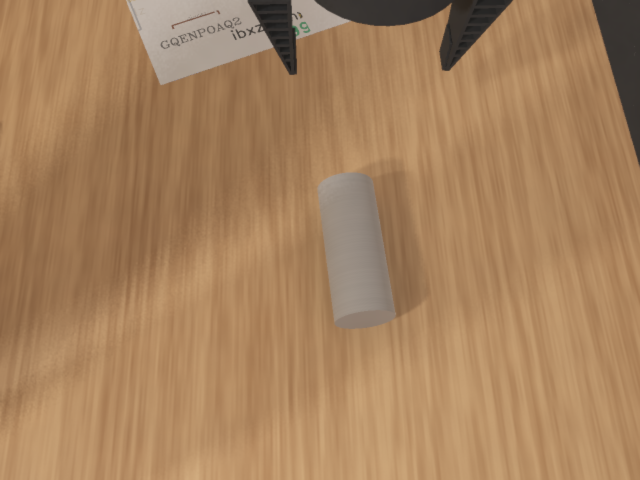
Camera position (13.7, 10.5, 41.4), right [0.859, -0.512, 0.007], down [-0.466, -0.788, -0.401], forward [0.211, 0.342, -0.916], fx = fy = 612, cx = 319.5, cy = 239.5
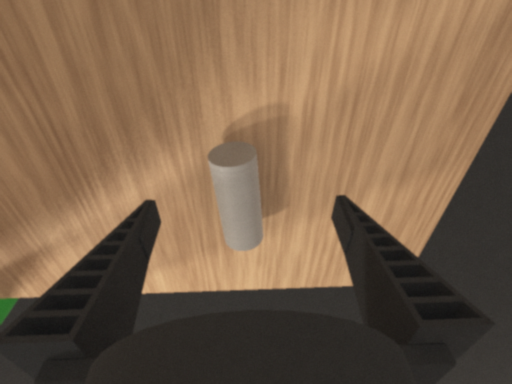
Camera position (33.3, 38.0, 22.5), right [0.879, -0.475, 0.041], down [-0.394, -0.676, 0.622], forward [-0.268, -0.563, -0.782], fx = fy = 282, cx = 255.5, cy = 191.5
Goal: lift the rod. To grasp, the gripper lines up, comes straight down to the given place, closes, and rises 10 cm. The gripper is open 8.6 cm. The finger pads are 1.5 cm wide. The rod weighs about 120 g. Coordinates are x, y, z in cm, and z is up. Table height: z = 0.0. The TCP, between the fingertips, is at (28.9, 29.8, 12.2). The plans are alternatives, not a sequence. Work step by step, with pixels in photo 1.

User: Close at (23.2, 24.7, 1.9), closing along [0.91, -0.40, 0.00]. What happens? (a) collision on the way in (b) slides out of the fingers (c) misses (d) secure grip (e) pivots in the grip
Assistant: Open fingertips: (267, 250) and (388, 237)
Their height above the table: 1.9 cm
Way in: clear.
The fingers overlap it by 2.2 cm from their tips.
Width at the pads: 4.0 cm
Once gripped, the pads press on it head-on.
Weight: about 120 g
Center of mass: (354, 250), 0.7 cm horizontally from the middle of where it's gripped
The pads can hold that.
Answer: d

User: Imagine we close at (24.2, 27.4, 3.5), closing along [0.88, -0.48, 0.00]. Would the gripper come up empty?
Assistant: Open fingertips: (259, 198) and (382, 194)
Their height above the table: 3.5 cm
Way in: clear.
The fingers overlap it by 0.6 cm from their tips.
They meet a corner or a slope.
That's too steep for friction to hold.
Answer: Yes.

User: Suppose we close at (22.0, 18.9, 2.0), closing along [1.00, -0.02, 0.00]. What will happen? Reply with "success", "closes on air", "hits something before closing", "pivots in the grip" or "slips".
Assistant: Open fingertips: (300, 350) and (411, 289)
Their height above the table: 2.0 cm
Way in: clear.
The fingers overlap it by 2.1 cm from their tips.
They meet a corner or a slope.
That's too steep for friction to hold.
Answer: slips

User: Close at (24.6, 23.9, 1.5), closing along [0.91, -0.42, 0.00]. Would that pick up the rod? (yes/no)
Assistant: Open fingertips: (290, 251) and (411, 240)
Their height above the table: 1.5 cm
Way in: clear.
The fingers overlap it by 2.6 cm from their tips.
Width at the pads: 4.0 cm
Once gripped, the pads press on it head-on.
Weight: about 120 g
Center of mass: (354, 250), 0.6 cm horizontally from the middle of where it's gripped
The pads can hold that.
Answer: yes

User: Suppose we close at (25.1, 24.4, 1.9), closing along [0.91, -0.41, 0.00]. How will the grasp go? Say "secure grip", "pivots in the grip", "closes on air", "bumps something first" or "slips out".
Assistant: Open fingertips: (292, 239) and (413, 227)
Their height above the table: 1.9 cm
Way in: clear.
The fingers overlap it by 2.2 cm from their tips.
Width at the pads: 4.0 cm
Once gripped, the pads press on it head-on.
Weight: about 120 g
Center of mass: (354, 250), 1.4 cm horizontally from the middle of where it's gripped
The pads can hold that.
Answer: secure grip

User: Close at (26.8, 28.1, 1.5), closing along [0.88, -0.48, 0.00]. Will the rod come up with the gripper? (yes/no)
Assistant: Open fingertips: (288, 188) and (404, 184)
Their height above the table: 1.5 cm
Way in: clear.
The fingers overlap it by 2.6 cm from their tips.
Width at the pads: 4.0 cm
Once gripped, the pads press on it head-on.
Weight: about 120 g
Center of mass: (354, 250), 5.0 cm horizontally from the middle of where it's gripped
The pads can hold that.
Answer: yes

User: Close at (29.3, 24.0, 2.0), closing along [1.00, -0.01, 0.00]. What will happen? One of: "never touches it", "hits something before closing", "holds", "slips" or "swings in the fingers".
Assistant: Open fingertips: (355, 237) and (455, 184)
Their height above the table: 2.0 cm
Way in: a finger hits the rod at (354, 223).
Answer: hits something before closing

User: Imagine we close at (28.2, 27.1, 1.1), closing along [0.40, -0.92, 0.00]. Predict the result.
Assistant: Open fingertips: (322, 161) and (417, 221)
Their height above the table: 1.1 cm
Way in: clear.
The fingers overlap it by 2.8 cm from their tips.
They meet a corner or a slope.
That's too steep for friction to hold.
Answer: It slips out as the fingers close.
